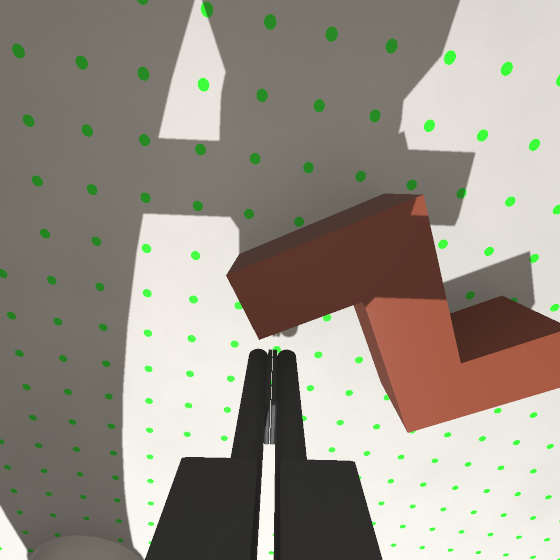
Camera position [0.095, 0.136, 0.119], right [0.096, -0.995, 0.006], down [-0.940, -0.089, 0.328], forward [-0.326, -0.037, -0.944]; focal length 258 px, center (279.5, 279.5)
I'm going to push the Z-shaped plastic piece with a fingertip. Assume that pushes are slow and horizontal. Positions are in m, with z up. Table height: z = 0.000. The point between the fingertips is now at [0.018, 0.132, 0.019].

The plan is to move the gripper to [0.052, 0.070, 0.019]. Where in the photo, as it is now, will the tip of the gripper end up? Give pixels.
[423, 311]

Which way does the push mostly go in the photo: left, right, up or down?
right

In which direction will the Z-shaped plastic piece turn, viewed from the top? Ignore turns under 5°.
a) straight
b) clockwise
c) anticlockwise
a
